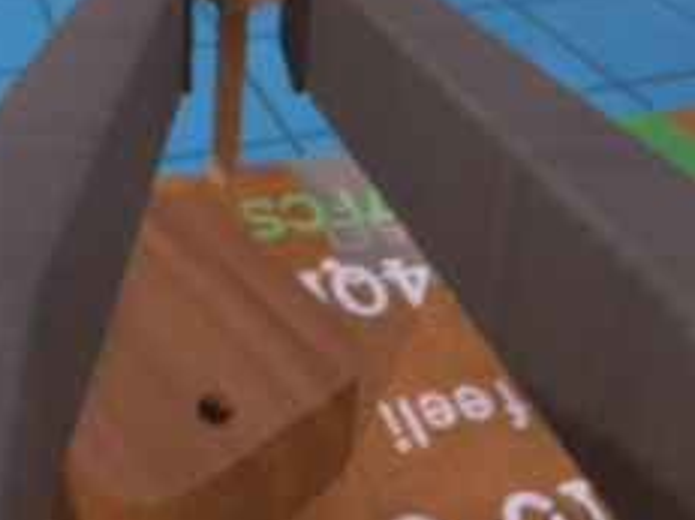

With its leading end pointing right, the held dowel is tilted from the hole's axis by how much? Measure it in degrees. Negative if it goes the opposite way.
-1

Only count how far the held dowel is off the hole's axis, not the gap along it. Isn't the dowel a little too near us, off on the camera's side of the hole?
No

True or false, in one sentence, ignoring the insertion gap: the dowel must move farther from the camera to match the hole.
False, it must not move farther from the camera.

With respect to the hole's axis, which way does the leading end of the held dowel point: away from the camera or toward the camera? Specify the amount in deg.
1 degree toward
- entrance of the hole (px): [215, 408]
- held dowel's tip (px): [223, 175]
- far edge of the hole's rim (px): [216, 392]
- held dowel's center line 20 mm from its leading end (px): [229, 68]
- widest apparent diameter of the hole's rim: 39 px
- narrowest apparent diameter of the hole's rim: 33 px
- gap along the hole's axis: 41 mm
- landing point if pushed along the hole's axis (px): [216, 367]
